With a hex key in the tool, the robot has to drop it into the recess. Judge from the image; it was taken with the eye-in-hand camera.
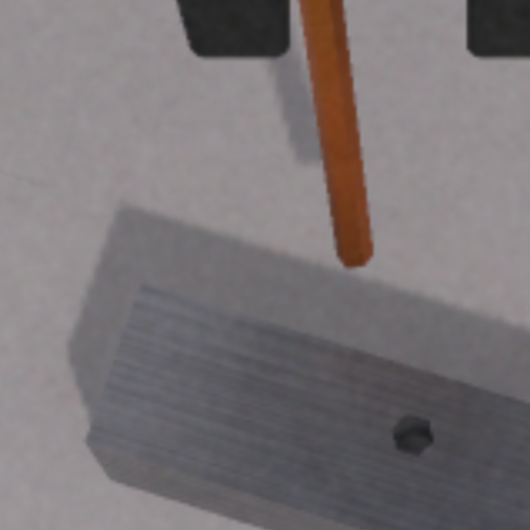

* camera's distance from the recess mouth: 18.2 cm

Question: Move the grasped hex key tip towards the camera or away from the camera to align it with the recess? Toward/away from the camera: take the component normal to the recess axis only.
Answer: towards
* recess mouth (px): (412,434)
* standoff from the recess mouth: 2.8 mm

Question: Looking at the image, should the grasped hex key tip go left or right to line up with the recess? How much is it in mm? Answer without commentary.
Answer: 3.1 mm right

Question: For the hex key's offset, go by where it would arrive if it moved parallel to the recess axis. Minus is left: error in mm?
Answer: -3.1 mm
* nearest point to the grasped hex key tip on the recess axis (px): (411,424)
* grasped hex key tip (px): (355,257)

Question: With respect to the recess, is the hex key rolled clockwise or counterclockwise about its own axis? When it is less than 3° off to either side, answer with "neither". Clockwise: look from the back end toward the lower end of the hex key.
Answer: counterclockwise

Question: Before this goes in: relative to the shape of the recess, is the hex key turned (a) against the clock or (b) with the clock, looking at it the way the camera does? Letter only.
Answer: a
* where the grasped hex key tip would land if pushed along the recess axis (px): (358,270)

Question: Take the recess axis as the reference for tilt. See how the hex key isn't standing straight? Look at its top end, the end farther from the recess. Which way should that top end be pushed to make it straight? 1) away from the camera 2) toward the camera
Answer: 2

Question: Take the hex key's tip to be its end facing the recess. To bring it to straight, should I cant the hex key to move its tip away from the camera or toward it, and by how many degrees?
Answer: Tip away from the camera, 18°
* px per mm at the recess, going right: 8.9
